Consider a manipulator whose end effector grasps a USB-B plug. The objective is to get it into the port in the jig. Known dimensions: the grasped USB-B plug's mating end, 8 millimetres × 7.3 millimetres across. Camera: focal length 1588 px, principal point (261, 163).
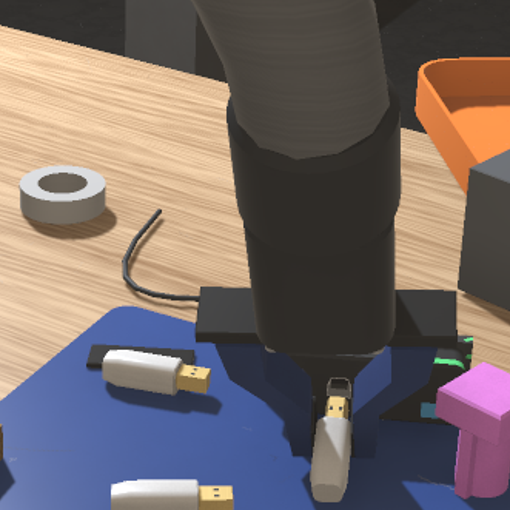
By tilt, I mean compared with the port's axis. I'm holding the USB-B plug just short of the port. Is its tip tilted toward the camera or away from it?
Toward the camera.
